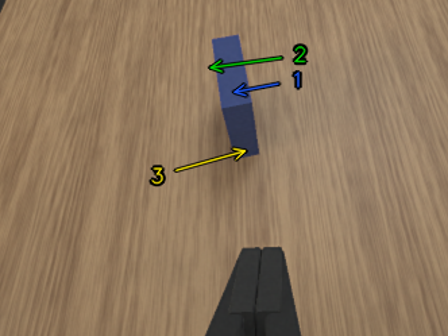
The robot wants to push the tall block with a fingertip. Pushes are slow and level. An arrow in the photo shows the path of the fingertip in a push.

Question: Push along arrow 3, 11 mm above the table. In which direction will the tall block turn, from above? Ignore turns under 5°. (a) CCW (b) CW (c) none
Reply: a
